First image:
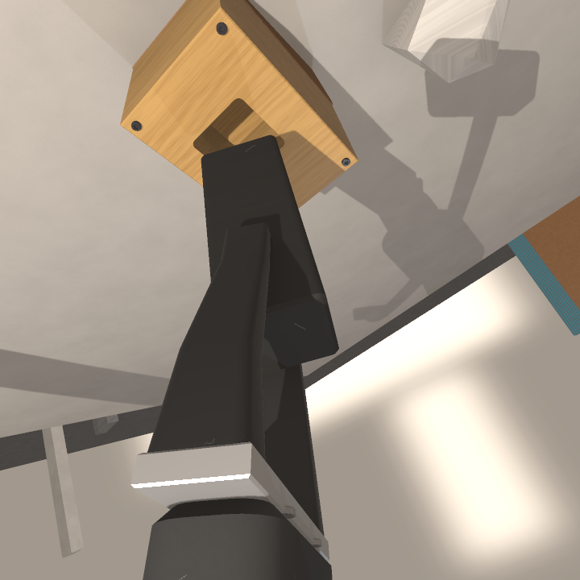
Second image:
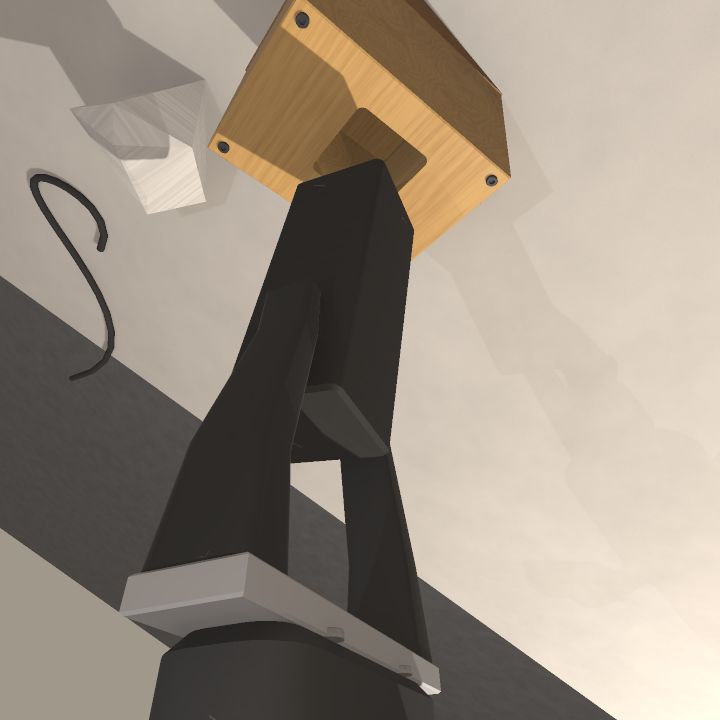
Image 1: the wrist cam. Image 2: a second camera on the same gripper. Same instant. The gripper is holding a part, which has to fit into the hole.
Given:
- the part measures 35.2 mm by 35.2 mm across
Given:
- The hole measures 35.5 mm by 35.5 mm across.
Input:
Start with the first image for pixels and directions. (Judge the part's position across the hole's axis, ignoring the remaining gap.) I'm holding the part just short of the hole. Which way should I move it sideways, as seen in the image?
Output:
Left.

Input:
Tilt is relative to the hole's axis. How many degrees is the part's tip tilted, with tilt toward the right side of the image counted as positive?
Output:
-1.8°

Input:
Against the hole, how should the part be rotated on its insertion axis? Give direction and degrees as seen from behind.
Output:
Anticlockwise 28.6°

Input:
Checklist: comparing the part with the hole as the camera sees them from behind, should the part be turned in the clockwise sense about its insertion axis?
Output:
No
